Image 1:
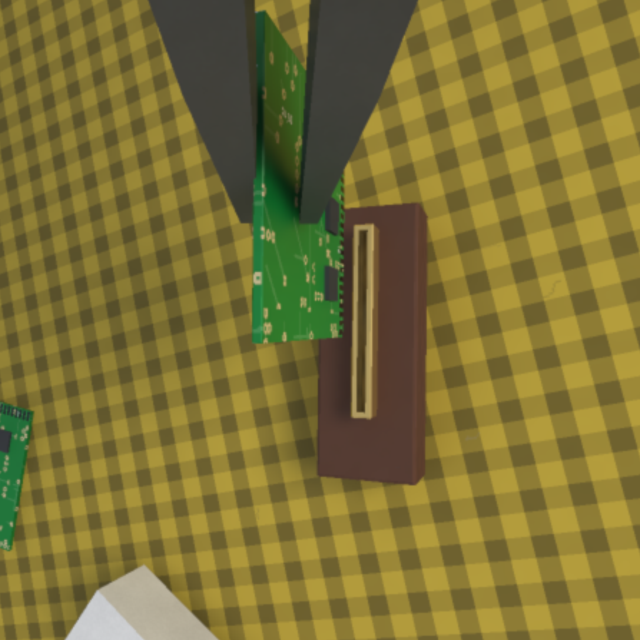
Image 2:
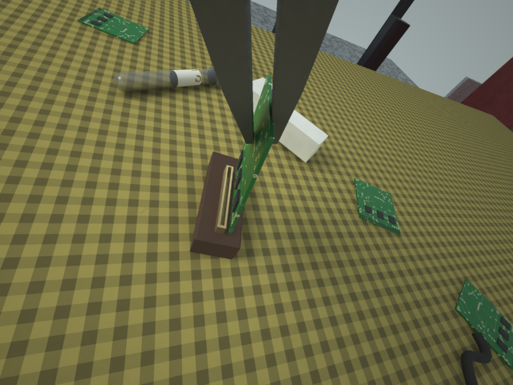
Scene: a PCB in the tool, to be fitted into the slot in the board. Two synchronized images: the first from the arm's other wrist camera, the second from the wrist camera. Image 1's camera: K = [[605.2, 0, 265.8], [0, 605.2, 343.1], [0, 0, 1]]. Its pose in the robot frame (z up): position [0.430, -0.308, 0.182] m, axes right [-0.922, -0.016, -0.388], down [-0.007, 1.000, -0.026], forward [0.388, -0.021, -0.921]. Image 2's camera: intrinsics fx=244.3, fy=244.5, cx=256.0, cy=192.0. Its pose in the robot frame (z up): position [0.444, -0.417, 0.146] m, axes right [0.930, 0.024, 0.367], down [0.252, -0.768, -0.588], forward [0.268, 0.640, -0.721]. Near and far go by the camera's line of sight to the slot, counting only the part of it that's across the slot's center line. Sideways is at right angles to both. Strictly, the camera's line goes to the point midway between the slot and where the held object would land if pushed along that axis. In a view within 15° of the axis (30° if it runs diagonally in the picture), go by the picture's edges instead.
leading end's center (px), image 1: (340, 234)
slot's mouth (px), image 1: (361, 320)
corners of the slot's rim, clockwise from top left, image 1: (358, 230), (367, 229), (365, 412), (356, 412)
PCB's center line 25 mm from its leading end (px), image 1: (312, 215)
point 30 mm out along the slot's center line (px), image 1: (328, 312)
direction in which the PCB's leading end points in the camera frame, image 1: [0.33, -0.03, 0.94]
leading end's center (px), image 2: (234, 195)
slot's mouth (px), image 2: (226, 193)
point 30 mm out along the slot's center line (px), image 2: (241, 161)
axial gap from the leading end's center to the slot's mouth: 22.1 mm
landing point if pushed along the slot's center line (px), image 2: (222, 217)
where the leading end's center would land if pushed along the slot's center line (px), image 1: (363, 250)

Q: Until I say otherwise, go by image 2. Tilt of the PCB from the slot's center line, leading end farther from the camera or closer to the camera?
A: closer

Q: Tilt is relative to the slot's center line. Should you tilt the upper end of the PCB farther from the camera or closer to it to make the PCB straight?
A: closer

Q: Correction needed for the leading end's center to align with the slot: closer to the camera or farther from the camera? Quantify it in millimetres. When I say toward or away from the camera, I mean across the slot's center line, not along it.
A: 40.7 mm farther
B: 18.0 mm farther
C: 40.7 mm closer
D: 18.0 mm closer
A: B

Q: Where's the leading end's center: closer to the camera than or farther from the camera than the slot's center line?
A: closer

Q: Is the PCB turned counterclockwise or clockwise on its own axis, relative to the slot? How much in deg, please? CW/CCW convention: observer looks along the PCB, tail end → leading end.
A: 1 degree clockwise

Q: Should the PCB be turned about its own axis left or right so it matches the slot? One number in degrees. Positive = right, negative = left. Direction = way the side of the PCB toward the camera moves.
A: 1

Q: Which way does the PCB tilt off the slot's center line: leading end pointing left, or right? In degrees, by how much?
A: 4 degrees right

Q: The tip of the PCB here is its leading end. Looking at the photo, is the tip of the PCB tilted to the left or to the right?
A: To the right.
